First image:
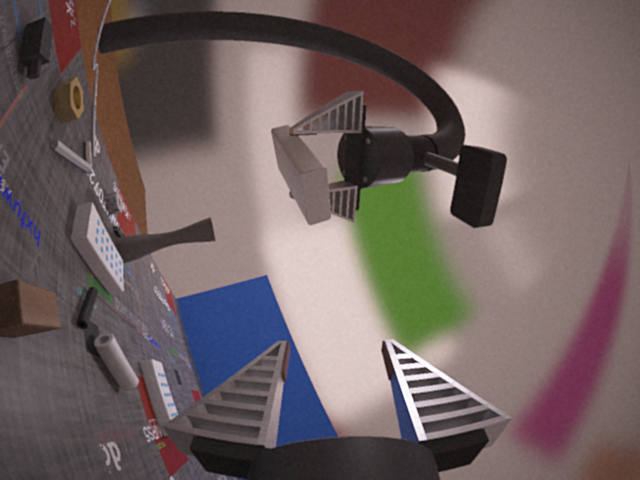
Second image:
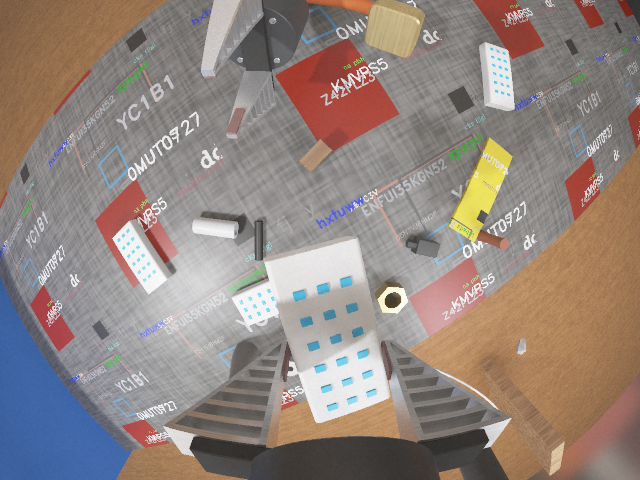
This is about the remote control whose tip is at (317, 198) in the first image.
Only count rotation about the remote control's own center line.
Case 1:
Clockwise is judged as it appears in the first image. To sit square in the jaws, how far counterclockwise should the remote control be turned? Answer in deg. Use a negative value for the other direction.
-13

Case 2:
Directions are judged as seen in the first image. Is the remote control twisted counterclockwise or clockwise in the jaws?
Counterclockwise

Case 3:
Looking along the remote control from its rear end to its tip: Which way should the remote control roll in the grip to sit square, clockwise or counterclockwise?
Counterclockwise

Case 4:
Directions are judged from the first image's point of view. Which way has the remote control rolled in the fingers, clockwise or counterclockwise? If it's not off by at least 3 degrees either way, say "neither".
Counterclockwise
